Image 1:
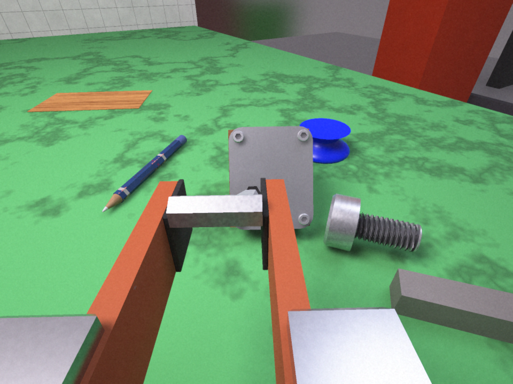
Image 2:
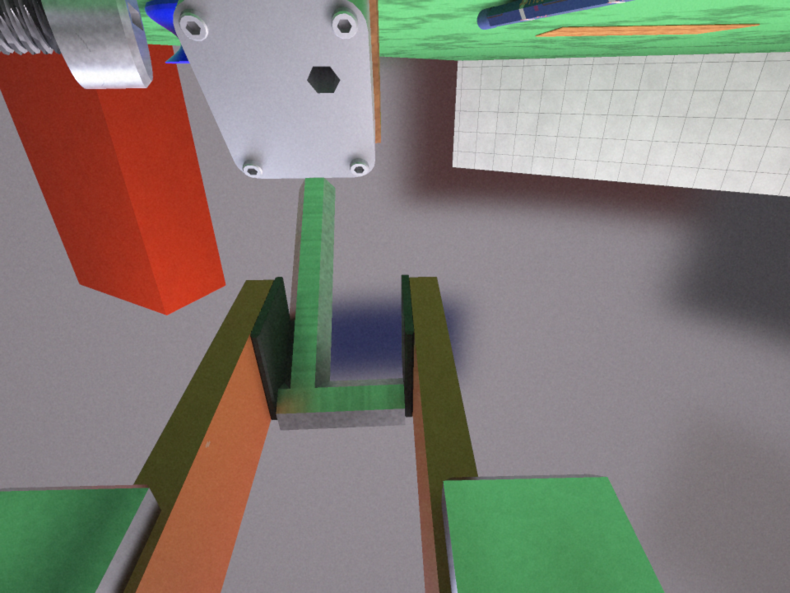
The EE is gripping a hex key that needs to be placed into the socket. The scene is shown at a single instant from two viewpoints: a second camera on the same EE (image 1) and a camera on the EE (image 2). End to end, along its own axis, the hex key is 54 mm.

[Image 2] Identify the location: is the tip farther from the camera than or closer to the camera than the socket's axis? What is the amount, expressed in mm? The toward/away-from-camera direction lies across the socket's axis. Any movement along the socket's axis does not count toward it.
0.0 mm
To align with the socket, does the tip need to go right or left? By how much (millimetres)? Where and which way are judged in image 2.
0.8 mm left
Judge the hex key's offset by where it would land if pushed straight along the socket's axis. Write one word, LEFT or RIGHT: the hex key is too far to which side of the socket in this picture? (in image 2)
RIGHT
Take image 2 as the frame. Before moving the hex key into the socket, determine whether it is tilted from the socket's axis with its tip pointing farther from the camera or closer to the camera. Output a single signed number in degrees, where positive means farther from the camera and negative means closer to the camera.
-1
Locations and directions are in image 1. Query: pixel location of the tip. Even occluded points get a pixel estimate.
(250, 198)
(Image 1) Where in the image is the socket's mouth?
(252, 193)
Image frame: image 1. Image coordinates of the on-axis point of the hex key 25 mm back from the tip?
(248, 202)
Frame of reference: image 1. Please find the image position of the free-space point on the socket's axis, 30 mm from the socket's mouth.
(252, 197)
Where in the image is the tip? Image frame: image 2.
(317, 186)
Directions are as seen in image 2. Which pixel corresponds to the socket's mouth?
(323, 80)
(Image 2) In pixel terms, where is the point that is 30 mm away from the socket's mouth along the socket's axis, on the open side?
(316, 160)
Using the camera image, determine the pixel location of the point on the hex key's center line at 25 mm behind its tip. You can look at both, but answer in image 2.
(312, 281)
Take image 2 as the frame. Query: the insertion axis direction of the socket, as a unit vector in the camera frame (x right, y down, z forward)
[-0.02, -0.88, 0.47]
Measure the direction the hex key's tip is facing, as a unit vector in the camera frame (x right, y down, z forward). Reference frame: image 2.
[-0.04, -0.89, 0.45]
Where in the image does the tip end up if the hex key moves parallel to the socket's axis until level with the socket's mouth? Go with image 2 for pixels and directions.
(326, 80)
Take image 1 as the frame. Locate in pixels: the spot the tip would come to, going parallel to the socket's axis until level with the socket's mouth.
(251, 192)
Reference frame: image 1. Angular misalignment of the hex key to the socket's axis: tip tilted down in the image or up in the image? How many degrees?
1 deg down
